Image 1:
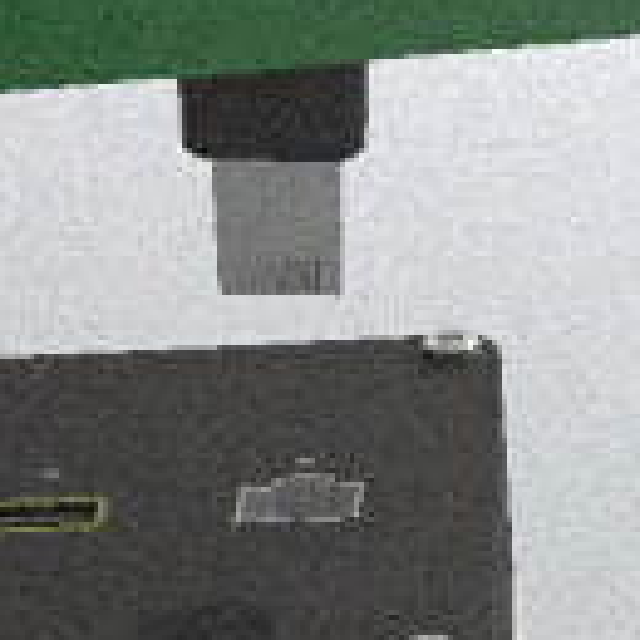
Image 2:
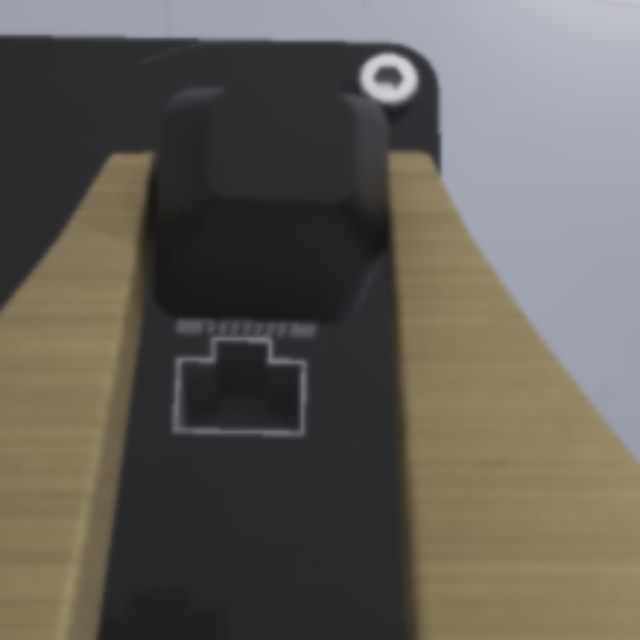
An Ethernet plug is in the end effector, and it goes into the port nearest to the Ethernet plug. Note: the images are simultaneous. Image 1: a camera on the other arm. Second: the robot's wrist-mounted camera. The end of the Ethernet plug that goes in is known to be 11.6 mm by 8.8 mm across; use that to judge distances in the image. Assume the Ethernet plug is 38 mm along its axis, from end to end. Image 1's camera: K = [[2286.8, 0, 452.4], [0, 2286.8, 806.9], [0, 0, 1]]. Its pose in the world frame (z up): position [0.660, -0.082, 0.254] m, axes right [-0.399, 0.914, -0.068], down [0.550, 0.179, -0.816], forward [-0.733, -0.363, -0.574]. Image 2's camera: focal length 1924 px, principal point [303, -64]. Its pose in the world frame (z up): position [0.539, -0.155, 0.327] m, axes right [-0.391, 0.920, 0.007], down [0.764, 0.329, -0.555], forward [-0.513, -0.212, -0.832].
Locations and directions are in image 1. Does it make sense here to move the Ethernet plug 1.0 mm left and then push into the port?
No. Swing the Ethernet plug's back end 4° left and 8° away from the camera, pivoting on its leading end. Then make that move, and slide it straight in.
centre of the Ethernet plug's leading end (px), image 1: [282, 279]
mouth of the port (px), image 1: [299, 503]
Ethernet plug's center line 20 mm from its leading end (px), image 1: [275, 78]
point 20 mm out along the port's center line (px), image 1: [276, 316]
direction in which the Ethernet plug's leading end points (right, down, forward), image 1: [-0.02, 0.74, 0.67]
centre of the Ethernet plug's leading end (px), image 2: [245, 297]
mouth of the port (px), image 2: [239, 396]
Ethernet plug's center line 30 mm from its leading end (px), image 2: [272, 183]
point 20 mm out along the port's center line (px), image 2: [235, 315]
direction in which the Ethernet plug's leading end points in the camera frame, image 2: [-0.09, 0.45, 0.89]
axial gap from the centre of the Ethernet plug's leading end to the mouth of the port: 23.7 mm
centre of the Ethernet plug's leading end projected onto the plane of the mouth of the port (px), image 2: [250, 395]
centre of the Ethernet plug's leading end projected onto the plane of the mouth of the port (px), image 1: [308, 502]
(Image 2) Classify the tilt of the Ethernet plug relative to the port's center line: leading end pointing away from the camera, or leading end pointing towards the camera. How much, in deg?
away, 7°
